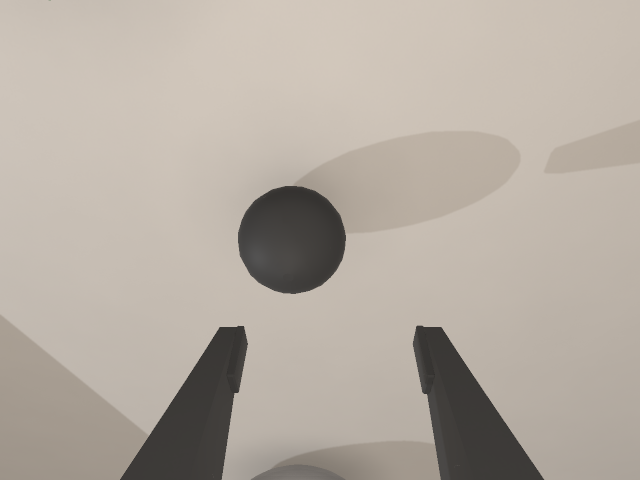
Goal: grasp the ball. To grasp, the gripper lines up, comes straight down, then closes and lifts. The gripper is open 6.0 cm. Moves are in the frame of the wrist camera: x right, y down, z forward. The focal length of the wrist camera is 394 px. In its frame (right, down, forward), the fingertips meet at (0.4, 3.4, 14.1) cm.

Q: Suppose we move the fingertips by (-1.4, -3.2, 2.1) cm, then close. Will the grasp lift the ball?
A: Yes.
